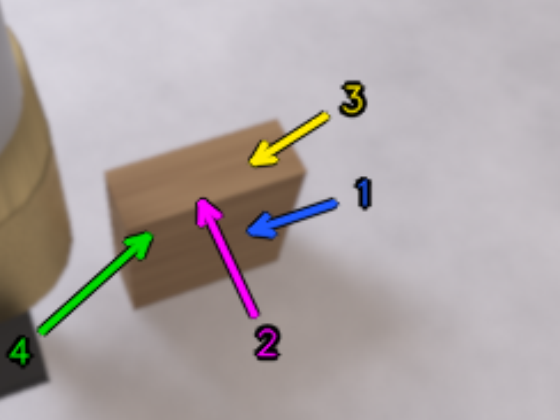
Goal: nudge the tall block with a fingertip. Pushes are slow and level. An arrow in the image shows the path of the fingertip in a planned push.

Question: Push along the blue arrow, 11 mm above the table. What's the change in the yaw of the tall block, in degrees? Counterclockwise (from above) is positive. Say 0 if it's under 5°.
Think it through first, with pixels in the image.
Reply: The push goes from (333, 203) to (252, 230).
In the image, it goes mostly left.
The center of mass is at (200, 221). Projected to the push's height, it's at (197, 248).
The push's line passes through the center of mass.
Pushing left, through the center of mass, slides it with almost no turn.
Answer: 0
